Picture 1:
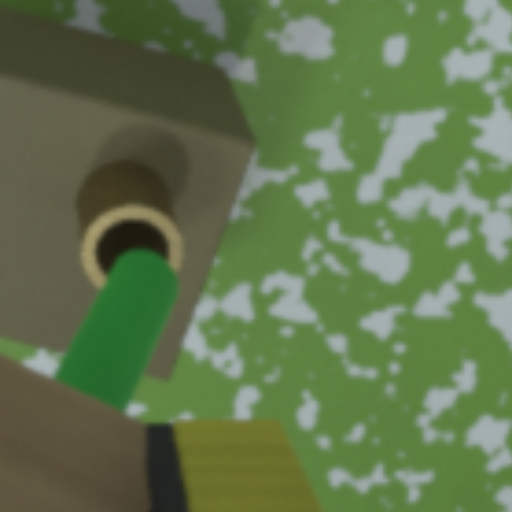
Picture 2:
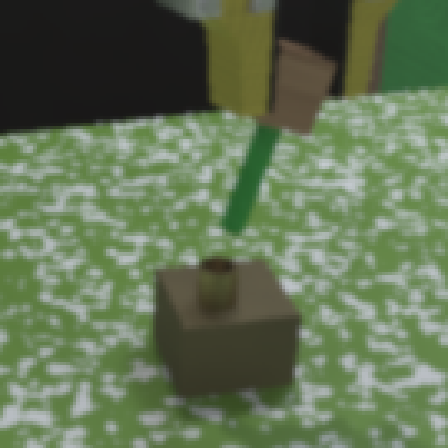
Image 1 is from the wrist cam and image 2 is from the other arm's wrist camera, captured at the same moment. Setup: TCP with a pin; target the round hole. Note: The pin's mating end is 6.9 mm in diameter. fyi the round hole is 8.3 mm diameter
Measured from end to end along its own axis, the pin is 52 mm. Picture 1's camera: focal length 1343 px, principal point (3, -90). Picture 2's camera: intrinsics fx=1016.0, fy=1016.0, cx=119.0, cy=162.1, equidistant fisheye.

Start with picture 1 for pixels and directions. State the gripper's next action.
Tilt the pin's tail end 19° to the right and 5° further from the camera, pivoting on its tip. Move the pin 1.1 mm to the left and 4.2 mm further from the camera. Then slide it straight in.
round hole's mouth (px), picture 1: (132, 252)
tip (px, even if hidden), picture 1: (147, 277)
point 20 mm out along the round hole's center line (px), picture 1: (151, 357)
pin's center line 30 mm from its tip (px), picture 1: (58, 457)
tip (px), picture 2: (230, 231)
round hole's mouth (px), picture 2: (219, 265)
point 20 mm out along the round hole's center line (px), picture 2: (223, 200)
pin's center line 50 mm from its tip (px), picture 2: (296, 54)
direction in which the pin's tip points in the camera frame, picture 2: [-0.32, 0.92, 0.25]
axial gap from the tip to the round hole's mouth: 12.8 mm
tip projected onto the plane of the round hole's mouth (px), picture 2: (227, 273)
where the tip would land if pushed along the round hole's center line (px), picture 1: (135, 216)
